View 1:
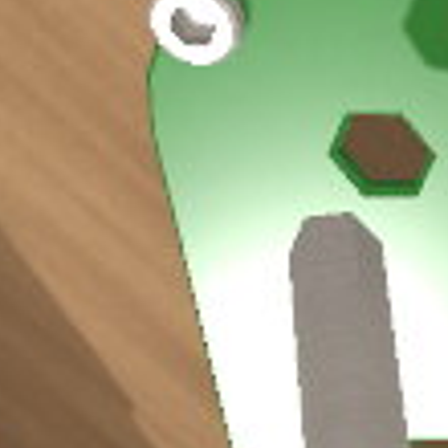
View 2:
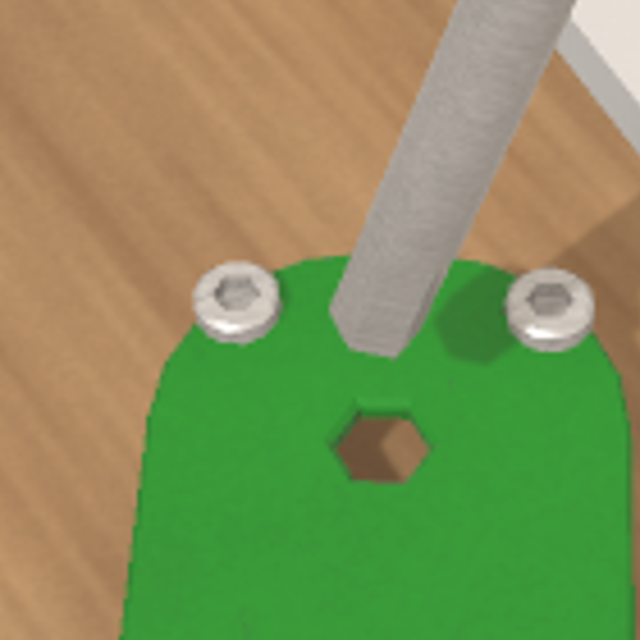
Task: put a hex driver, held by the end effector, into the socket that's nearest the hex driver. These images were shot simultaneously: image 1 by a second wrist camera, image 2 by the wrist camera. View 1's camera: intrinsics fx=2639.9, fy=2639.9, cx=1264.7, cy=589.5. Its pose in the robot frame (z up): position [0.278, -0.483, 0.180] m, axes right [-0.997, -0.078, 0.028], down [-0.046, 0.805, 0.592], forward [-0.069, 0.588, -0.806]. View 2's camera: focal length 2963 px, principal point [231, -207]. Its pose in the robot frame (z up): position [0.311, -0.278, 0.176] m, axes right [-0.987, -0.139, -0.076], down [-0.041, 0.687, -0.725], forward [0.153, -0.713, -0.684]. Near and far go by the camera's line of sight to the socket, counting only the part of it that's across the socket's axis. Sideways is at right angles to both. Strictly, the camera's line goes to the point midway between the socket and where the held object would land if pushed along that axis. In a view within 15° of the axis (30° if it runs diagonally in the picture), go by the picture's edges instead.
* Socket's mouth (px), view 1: [382, 154]
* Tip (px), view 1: [335, 246]
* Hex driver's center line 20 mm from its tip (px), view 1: [351, 401]
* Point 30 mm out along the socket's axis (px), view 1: [266, 374]
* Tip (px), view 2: [373, 322]
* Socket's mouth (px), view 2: [381, 440]
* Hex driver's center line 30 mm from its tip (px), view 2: [503, 29]
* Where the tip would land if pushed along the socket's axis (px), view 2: [381, 441]
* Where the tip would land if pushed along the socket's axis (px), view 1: [382, 156]
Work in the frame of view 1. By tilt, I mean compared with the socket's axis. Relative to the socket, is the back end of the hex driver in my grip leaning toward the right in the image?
Yes
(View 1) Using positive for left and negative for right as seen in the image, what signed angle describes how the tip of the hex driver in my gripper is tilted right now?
14.7°
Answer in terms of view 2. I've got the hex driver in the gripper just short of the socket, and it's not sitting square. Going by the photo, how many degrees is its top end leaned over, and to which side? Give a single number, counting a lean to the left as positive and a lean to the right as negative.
-16.7°
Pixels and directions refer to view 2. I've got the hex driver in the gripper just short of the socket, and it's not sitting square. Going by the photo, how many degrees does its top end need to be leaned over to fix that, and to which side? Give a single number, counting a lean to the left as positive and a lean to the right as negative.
16.7°
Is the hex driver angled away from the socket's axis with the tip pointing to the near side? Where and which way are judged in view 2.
No
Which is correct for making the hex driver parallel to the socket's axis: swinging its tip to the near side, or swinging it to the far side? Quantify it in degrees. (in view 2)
Near side, 2.9°
